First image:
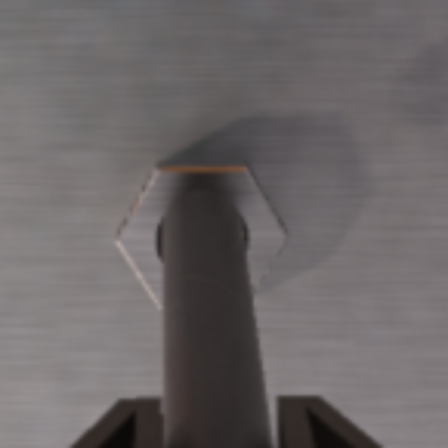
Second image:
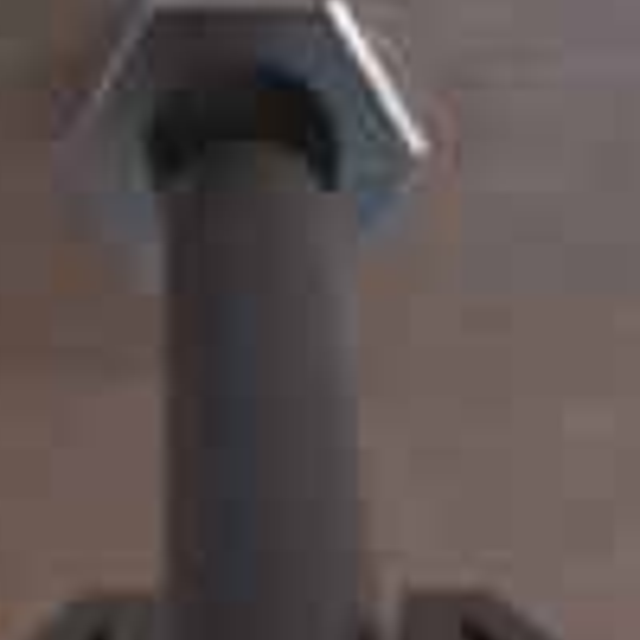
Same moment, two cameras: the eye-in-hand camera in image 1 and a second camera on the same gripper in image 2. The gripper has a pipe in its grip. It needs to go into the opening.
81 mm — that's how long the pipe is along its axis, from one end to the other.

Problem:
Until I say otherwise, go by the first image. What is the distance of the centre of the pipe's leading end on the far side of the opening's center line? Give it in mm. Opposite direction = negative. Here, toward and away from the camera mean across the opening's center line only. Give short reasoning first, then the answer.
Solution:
The first image: leading end at [202, 228], opening at [202, 240]
The second image: leading end at [245, 221], opening at [242, 155]
Let g be the gap along the axis, d the offset away from the first image's camera, and s the offset to the right in the first image
s ≈ 0.1 mm
In the first image it looks -1.5 mm out along the axis: 0.36 g + 0.93 d = -1.5
In the second image it looks 3.7 mm out along the axis: 0.32 g - 0.95 d = 3.7
Solving: g = 3.2 mm, d = -2.8 mm
Answer: -2.8
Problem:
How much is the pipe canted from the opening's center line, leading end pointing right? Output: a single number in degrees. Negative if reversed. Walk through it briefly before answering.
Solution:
Leading end at [202, 228]
50 mm back along its center line: [216, 425]
If it were straight, that would be at [216, 425]
The difference has a component of 0.0 px right
At about 11.32 px/mm, that's 0.0 / 11.32 = 0.0 mm
Its back end leans asin(0.0 / 50) = 0° that way
Answer: 0
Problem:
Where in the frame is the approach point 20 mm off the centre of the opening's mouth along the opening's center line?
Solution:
[207, 306]
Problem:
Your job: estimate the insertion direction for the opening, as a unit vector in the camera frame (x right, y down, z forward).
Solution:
[-0.03, -0.44, 0.90]
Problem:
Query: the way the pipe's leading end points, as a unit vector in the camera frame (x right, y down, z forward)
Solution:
[-0.03, -0.44, 0.90]
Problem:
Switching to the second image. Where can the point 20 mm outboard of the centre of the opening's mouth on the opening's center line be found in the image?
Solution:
[252, 281]
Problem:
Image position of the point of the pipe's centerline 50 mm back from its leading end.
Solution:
[276, 625]
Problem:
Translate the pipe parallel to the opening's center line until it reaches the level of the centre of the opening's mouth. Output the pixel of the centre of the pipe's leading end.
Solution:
[244, 202]
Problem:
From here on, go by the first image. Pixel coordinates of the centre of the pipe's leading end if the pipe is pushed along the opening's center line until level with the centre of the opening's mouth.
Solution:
[201, 218]
